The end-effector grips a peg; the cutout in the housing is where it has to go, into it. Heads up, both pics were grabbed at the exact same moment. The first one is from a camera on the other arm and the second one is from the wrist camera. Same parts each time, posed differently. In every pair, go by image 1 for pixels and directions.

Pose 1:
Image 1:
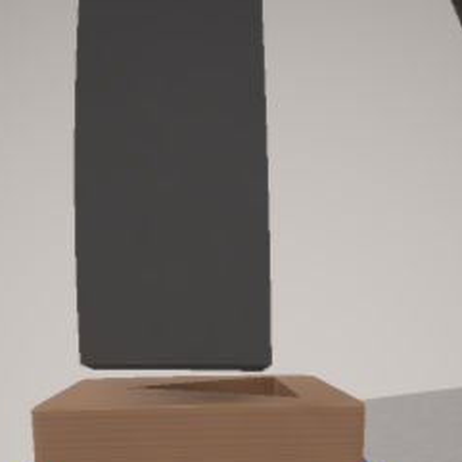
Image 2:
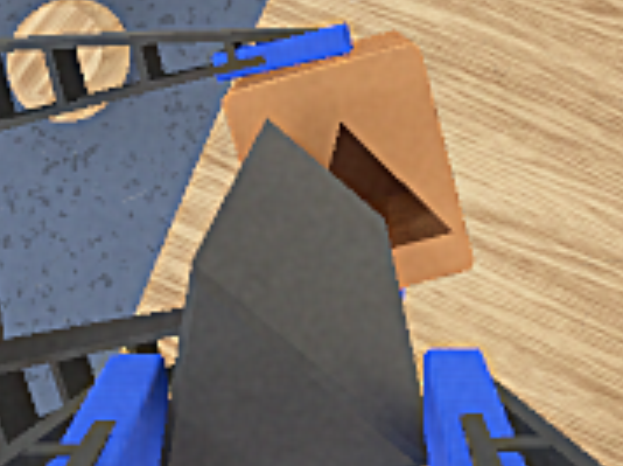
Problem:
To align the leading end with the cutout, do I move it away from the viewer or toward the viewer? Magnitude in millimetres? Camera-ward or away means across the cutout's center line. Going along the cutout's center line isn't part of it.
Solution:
away, 15 mm

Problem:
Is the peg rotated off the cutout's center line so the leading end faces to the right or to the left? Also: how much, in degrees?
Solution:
right, 1°

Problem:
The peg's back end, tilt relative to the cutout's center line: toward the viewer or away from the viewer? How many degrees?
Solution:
0°

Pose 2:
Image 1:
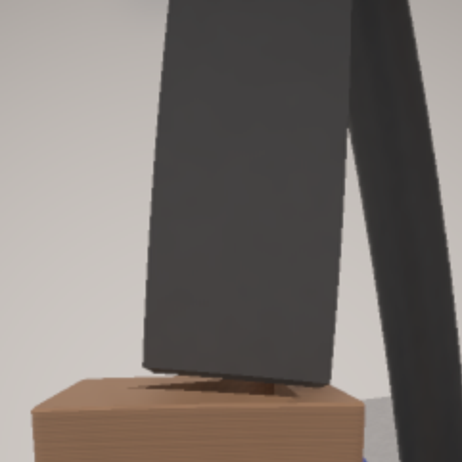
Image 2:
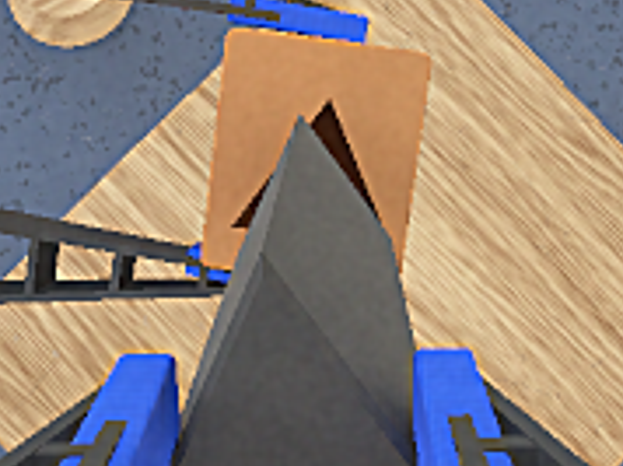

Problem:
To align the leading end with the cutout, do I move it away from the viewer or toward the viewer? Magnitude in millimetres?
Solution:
away, 1 mm

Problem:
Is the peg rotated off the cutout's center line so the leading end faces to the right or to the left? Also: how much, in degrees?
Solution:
left, 4°

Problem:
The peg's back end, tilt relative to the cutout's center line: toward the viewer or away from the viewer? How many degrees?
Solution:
toward, 1°

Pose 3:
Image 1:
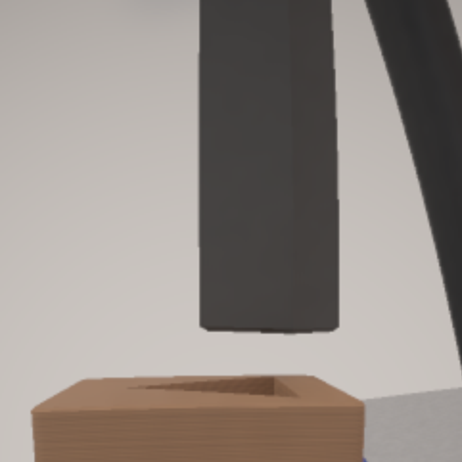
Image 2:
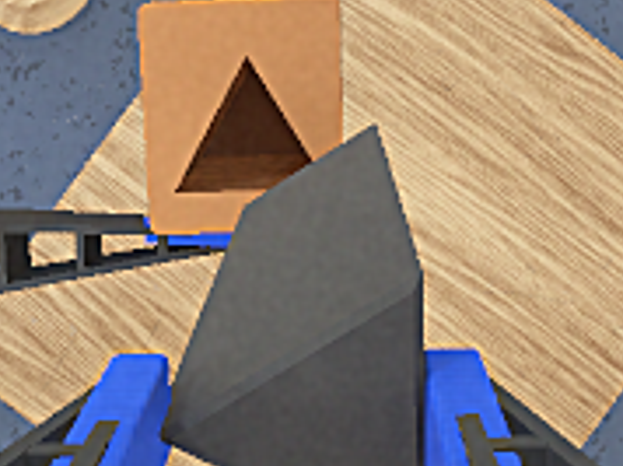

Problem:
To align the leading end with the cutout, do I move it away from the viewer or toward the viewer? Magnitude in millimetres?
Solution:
toward, 21 mm

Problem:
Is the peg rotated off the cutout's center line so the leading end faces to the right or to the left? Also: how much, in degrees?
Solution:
0°

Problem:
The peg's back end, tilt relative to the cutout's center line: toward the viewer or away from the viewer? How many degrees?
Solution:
0°

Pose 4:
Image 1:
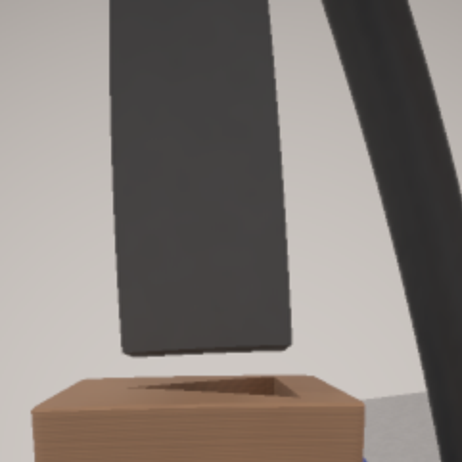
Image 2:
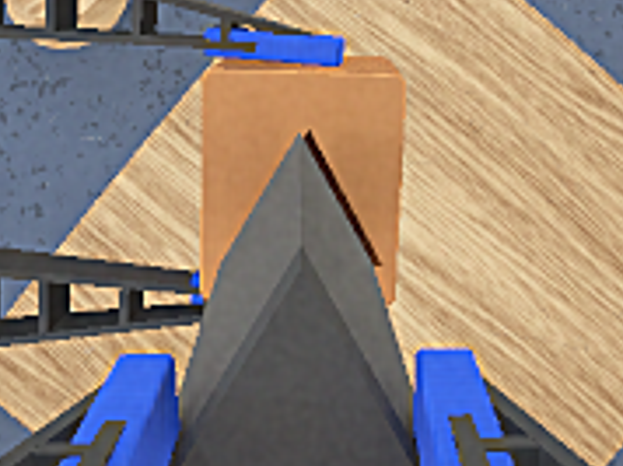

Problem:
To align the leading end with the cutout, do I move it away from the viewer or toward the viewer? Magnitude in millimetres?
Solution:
away, 2 mm

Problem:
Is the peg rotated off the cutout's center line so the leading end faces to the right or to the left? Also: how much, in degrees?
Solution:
right, 3°

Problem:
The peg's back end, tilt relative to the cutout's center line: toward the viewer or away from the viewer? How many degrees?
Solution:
away, 2°
